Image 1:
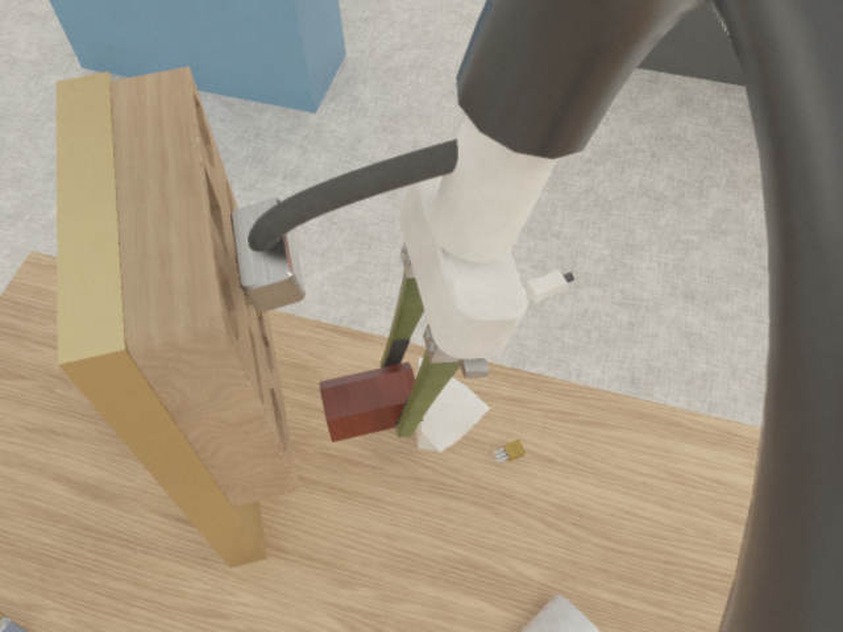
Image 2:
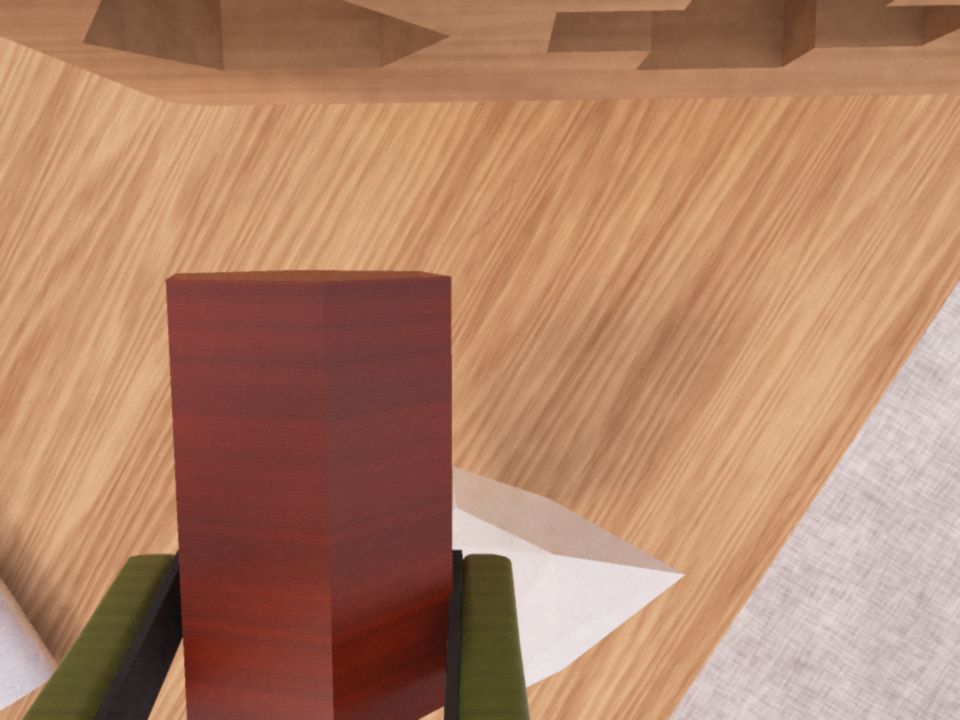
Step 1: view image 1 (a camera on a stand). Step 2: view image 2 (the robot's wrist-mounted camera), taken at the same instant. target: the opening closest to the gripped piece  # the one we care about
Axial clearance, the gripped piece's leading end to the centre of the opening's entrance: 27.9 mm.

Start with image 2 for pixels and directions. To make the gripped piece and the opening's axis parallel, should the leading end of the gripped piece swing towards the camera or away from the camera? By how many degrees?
0 deg
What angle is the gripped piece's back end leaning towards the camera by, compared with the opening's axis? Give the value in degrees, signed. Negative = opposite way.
0
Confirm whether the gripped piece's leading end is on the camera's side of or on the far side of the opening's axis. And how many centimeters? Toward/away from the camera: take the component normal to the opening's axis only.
Far side, 0.81 cm
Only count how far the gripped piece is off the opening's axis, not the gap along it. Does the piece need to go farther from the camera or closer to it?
Closer to the camera, by 8.1 mm.
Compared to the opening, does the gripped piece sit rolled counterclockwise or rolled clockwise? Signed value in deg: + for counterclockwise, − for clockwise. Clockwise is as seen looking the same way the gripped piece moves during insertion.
13
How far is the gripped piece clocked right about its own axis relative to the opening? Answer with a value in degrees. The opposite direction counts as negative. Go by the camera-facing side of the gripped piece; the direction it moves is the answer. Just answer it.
-13
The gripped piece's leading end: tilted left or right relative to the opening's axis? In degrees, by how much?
Right, 1 deg
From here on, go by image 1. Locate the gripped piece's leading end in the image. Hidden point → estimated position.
(325, 411)
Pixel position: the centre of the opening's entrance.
(278, 418)
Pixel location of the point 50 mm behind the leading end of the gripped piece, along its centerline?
(404, 393)
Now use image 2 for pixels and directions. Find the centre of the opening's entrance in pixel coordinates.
(265, 39)
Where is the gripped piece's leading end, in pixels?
(307, 274)
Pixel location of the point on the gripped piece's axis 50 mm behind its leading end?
(317, 635)
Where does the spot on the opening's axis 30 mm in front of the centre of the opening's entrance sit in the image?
(276, 295)
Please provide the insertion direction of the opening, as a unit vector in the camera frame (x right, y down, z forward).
[-0.01, -0.99, -0.14]
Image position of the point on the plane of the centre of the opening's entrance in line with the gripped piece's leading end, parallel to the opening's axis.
(299, 54)
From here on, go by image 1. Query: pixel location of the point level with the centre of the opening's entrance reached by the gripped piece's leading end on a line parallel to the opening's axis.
(280, 422)
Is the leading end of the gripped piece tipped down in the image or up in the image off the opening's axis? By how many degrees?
0 deg
